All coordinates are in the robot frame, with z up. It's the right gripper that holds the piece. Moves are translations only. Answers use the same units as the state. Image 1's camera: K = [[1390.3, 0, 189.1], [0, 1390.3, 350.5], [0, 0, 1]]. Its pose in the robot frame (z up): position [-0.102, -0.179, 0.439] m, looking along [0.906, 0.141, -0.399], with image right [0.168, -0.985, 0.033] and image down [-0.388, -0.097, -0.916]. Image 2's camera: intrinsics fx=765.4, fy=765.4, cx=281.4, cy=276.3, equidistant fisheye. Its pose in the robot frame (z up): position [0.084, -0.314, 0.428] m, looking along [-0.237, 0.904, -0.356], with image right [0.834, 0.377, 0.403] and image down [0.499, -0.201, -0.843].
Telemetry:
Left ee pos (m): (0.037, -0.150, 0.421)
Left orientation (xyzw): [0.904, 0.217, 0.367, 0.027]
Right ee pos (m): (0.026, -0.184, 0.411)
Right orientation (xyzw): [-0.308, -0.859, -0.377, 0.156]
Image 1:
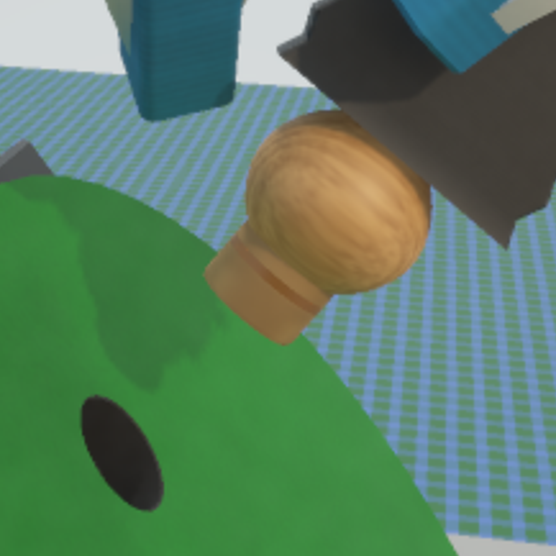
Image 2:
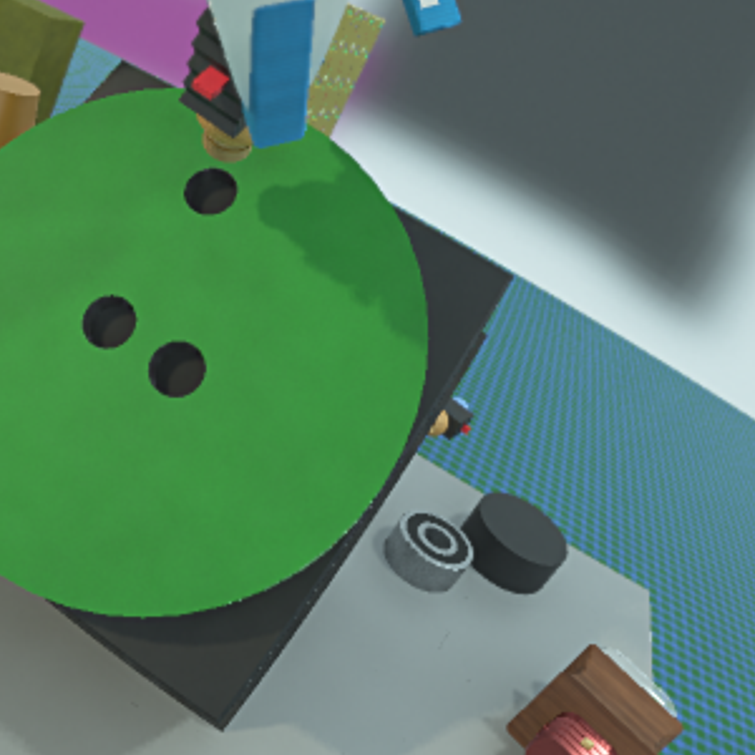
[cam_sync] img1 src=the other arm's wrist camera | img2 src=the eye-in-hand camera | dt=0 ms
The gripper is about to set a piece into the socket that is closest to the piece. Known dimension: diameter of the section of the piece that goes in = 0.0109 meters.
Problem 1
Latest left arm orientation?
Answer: [0.904, 0.217, 0.367, 0.027]

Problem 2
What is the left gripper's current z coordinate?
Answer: 0.421 m

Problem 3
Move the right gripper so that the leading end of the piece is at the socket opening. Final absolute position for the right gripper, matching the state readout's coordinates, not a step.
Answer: (0.022, -0.173, 0.396)
